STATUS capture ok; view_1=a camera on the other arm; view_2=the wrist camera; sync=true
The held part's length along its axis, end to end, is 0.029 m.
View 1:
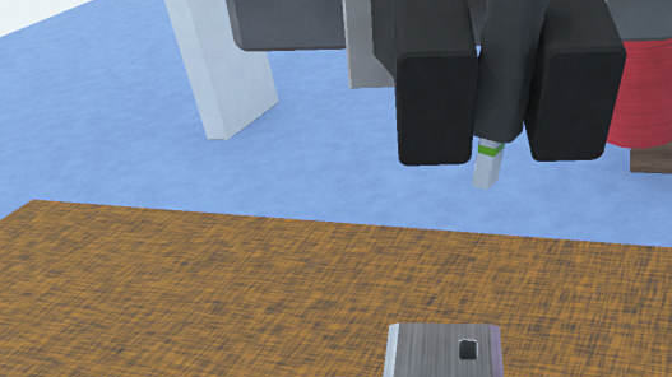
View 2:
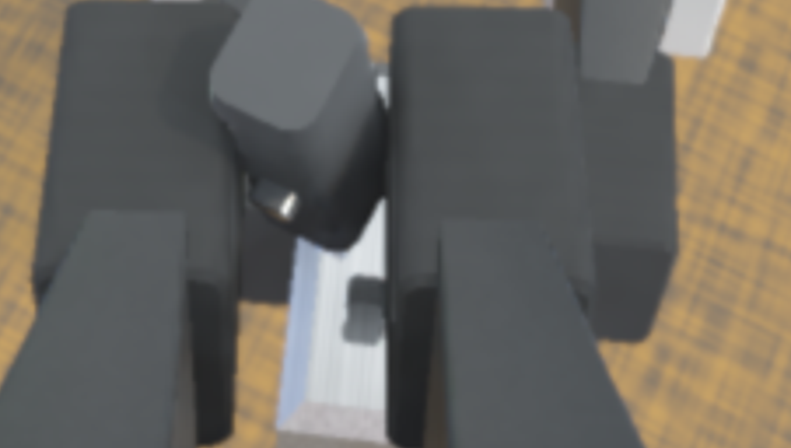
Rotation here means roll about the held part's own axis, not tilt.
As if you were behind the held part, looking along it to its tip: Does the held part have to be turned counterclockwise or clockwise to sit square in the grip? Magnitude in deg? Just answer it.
counterclockwise, 27°
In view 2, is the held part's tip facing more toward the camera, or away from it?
away
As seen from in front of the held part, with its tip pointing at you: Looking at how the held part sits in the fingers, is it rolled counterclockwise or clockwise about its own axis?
counterclockwise
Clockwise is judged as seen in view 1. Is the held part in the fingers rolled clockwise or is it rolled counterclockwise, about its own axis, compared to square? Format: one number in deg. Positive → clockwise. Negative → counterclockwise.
27
